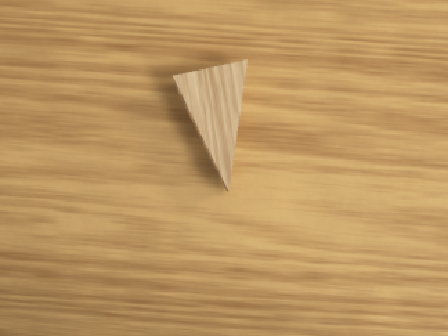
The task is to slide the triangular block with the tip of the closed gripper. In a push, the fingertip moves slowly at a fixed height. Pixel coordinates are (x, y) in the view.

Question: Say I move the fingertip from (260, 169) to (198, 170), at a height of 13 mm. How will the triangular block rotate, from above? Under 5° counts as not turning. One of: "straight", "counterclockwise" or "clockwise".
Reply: clockwise
